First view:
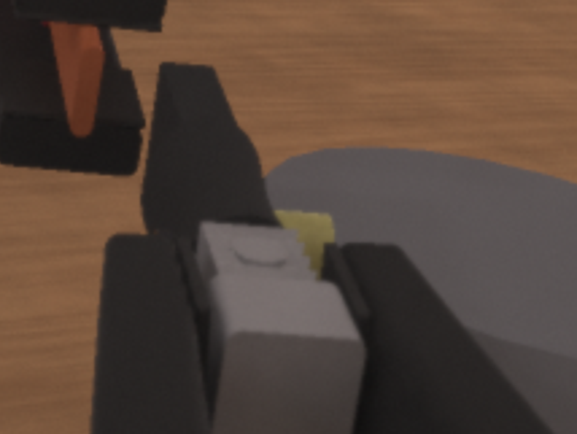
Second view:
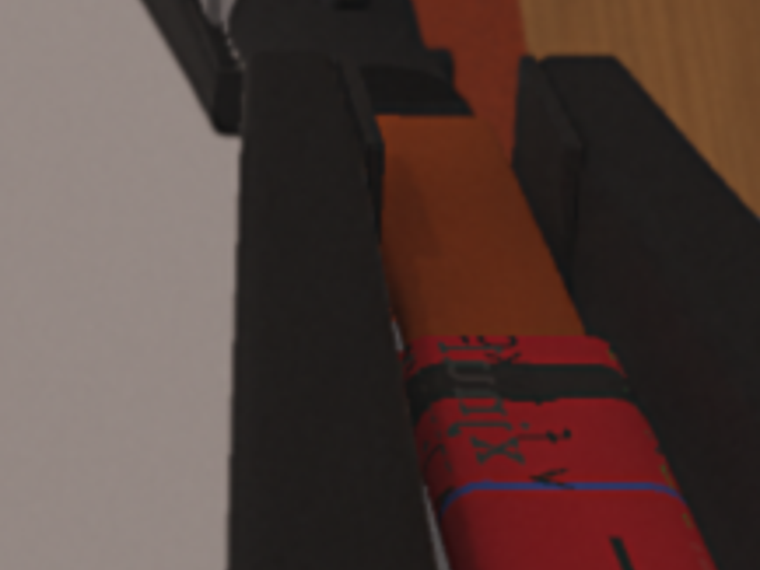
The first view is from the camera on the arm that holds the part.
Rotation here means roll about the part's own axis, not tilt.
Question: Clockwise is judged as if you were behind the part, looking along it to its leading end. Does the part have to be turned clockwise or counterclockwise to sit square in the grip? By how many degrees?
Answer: 3° counterclockwise

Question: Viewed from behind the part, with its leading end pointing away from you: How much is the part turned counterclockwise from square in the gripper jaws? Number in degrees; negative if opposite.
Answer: -3
